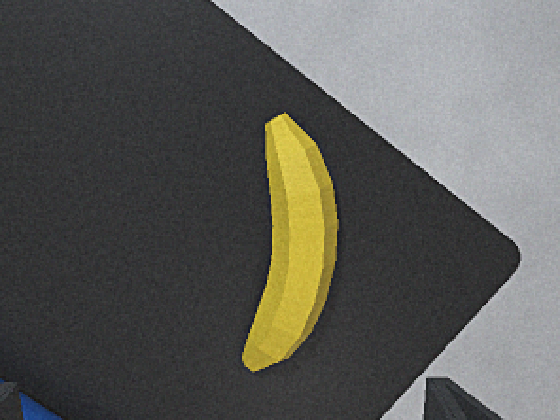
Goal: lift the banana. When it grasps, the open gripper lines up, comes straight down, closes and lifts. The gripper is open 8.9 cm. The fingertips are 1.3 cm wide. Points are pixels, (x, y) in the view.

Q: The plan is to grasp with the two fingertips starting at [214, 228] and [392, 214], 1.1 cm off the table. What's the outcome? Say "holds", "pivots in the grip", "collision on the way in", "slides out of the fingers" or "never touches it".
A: holds
